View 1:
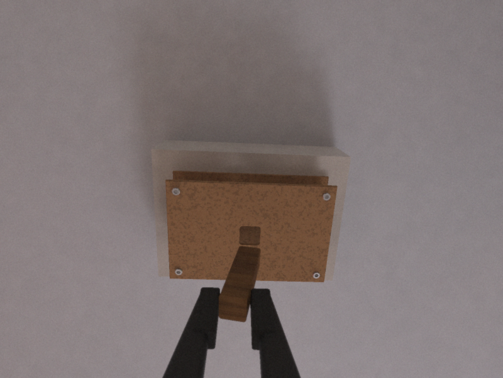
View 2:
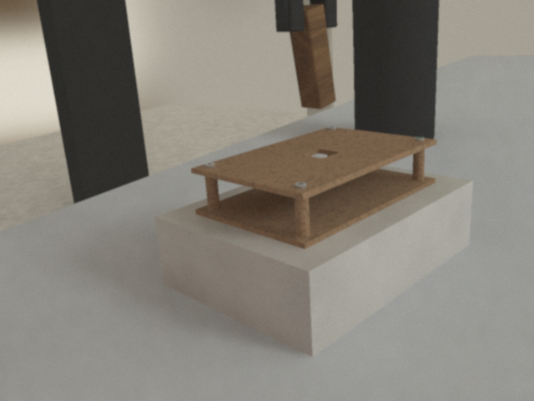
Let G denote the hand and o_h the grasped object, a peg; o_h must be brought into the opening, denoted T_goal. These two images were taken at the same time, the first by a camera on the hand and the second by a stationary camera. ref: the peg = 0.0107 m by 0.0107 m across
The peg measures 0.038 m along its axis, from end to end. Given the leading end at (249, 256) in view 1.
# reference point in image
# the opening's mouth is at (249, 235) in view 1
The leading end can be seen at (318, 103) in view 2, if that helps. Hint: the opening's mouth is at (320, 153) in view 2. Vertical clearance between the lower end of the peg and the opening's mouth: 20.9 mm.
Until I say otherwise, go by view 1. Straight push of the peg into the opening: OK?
Not yet. Swing the peg's rear end 11 deg to the right, pivoting on its leading end. Move the peg 0.8 mm to the right and 0.6 mm toward the viewer. Then guide it straight in.
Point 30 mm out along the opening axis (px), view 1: (251, 265)
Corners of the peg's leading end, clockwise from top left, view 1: (238, 245), (260, 248), (259, 267), (238, 264)
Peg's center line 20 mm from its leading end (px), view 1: (241, 280)
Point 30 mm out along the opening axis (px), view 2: (317, 80)
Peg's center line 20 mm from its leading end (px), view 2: (311, 54)
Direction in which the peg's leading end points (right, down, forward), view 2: [0.18, 0.88, 0.45]
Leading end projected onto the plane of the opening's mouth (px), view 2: (320, 153)
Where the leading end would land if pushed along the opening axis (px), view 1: (248, 236)
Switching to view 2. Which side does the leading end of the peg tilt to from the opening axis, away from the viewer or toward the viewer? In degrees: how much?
9 deg away
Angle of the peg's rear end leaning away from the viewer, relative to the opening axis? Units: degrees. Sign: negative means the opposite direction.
-9
